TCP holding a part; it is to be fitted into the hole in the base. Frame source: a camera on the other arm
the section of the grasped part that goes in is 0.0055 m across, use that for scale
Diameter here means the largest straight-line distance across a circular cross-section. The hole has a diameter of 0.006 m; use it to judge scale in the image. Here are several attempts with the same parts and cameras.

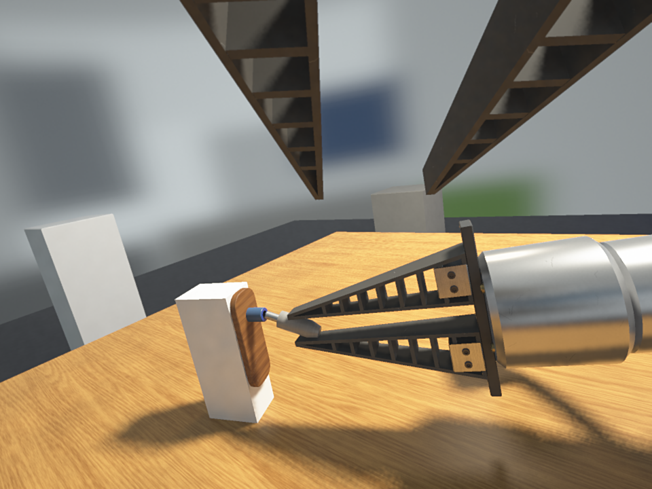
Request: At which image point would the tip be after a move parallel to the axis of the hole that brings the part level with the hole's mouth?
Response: (264, 314)

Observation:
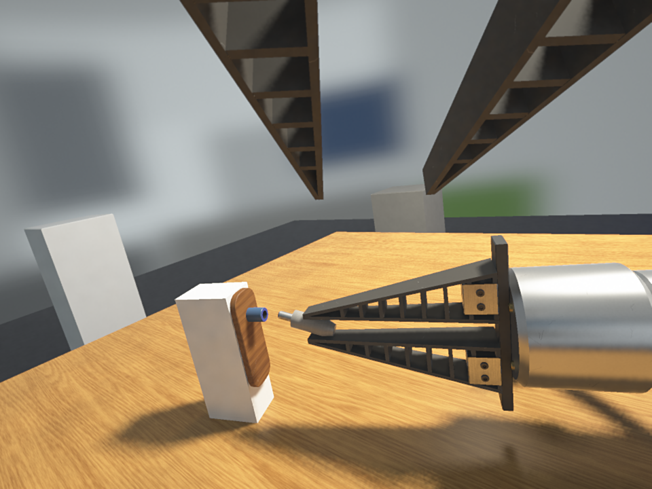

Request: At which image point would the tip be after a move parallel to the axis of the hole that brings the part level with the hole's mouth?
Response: (264, 314)
